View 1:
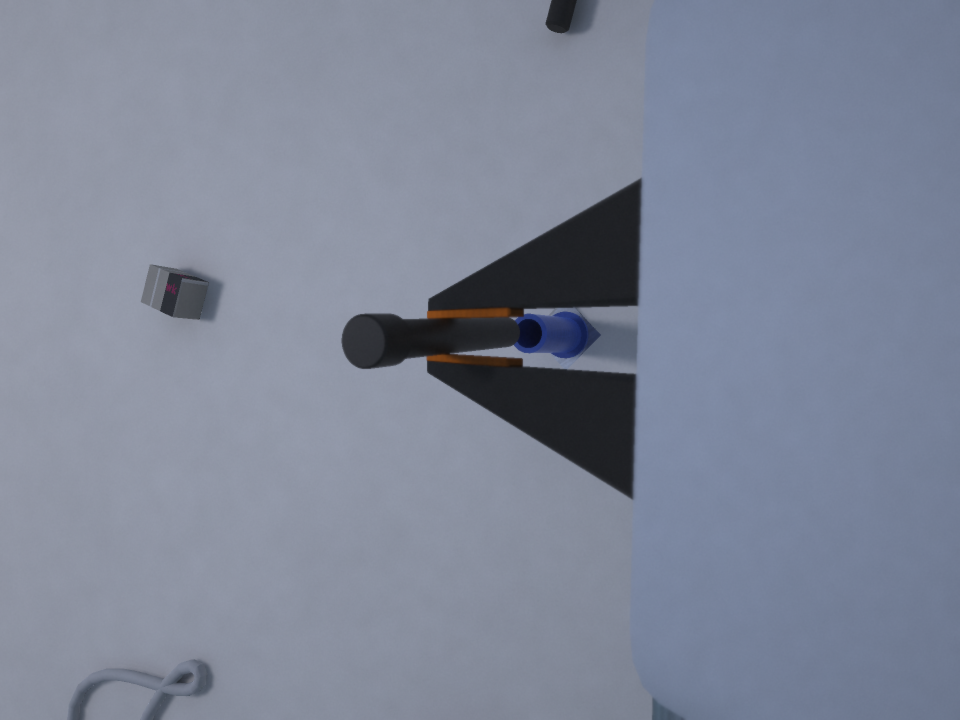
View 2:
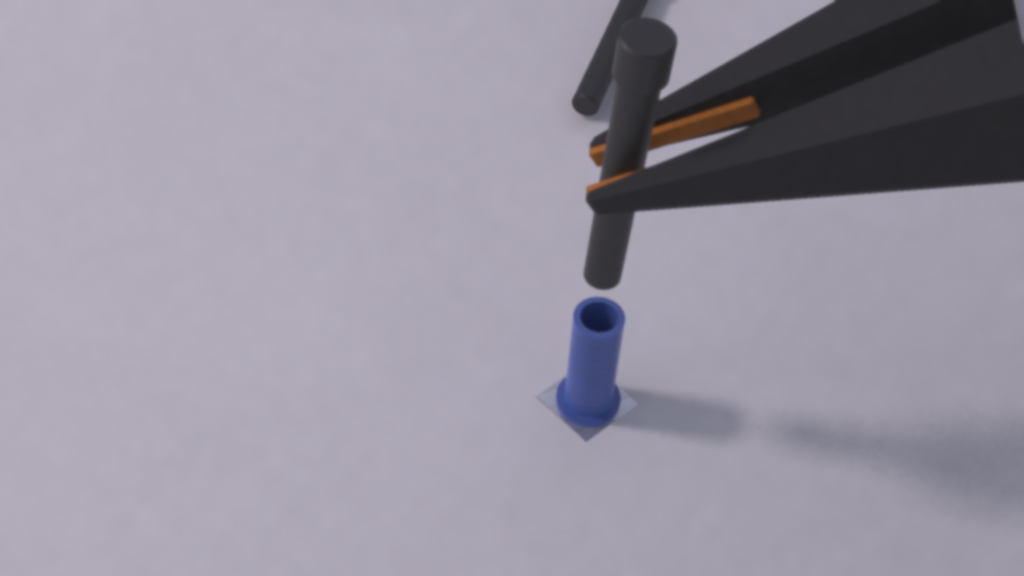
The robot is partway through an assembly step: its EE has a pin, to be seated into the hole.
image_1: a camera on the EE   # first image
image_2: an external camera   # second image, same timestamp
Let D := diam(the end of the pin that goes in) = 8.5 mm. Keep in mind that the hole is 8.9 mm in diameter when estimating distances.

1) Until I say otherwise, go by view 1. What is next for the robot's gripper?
Tilt the pin's back end 2 deg up in the image, pivoting on its tip. Move the pin 1 mm closer to the camera. Then guide it straight in.

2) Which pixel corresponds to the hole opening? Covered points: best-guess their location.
[528, 333]

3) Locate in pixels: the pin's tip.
[507, 332]

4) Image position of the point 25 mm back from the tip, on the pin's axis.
[469, 334]

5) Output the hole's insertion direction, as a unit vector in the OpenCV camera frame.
[0.45, -0.02, 0.89]

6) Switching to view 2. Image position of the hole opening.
[599, 317]

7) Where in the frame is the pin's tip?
[601, 277]

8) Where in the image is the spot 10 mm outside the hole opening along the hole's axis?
[602, 289]

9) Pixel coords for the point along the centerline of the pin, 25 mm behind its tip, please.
[615, 204]

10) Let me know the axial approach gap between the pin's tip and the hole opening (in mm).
14

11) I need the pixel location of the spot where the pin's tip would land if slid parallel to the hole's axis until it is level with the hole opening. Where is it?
[596, 316]

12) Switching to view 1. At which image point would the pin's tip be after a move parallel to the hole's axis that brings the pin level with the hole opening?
[526, 332]
